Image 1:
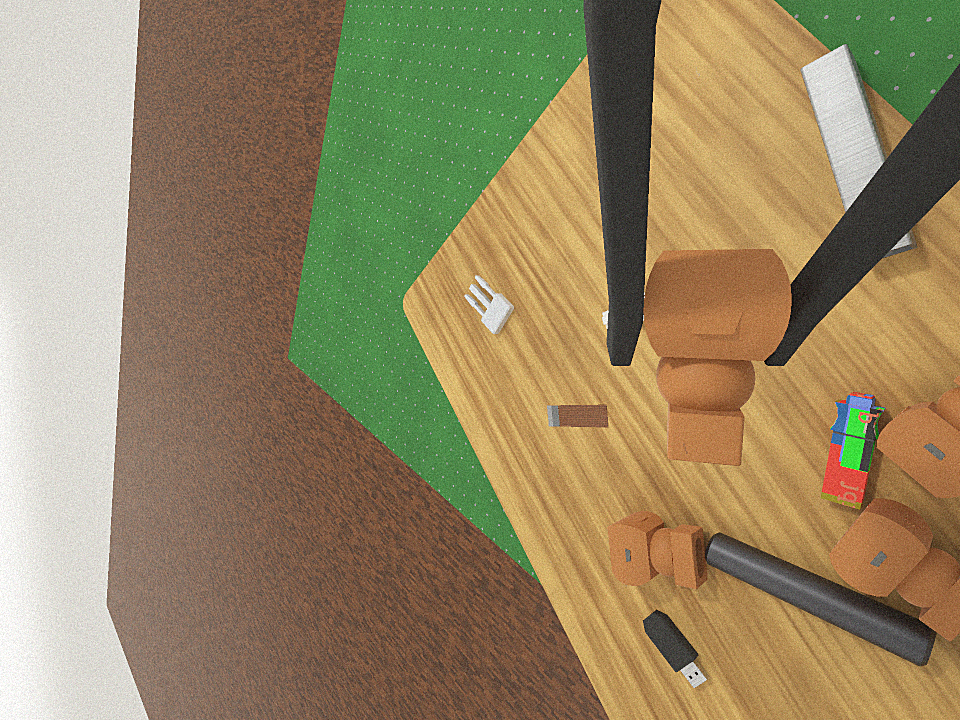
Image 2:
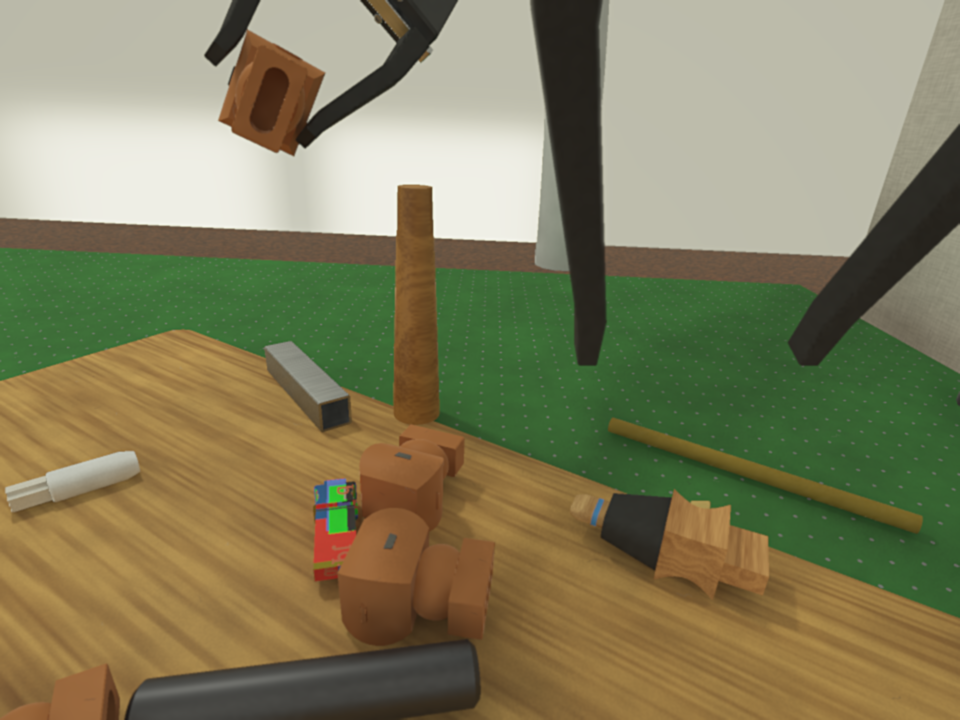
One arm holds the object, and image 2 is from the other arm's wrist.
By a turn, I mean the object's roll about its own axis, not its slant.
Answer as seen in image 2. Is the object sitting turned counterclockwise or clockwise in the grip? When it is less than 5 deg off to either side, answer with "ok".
counterclockwise

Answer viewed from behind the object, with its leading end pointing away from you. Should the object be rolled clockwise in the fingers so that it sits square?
no
